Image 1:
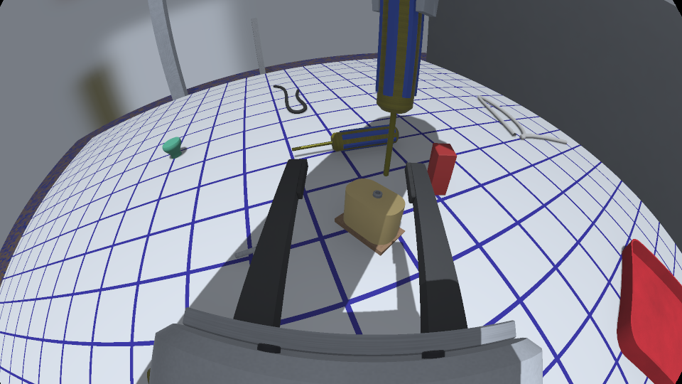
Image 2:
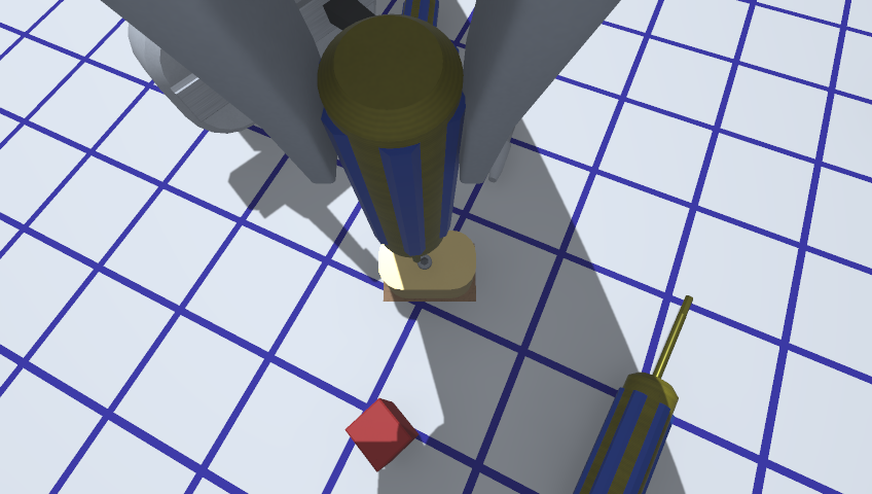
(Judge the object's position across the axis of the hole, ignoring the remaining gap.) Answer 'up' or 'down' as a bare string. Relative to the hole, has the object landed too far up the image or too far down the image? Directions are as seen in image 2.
down
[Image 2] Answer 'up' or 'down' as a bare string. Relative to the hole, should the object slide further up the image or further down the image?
up
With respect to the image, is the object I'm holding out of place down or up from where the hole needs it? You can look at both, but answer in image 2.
down
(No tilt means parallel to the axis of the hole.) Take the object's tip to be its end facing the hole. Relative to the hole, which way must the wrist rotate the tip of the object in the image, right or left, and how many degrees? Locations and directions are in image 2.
Right, 2.0 degrees
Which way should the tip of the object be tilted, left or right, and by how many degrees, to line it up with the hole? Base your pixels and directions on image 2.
Right, 2.0 degrees
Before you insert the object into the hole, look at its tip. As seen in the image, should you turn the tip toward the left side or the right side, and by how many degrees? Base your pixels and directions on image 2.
The right side, 2.0 degrees
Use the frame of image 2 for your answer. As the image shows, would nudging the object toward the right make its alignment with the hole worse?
No
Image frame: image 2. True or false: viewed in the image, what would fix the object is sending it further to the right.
True
